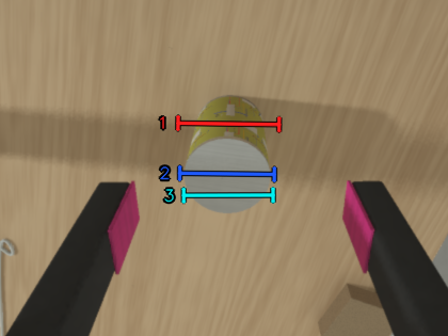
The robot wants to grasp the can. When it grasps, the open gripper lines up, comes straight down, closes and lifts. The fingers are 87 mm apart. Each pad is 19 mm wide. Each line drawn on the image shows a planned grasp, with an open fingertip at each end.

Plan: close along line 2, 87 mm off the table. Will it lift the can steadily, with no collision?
Yes.
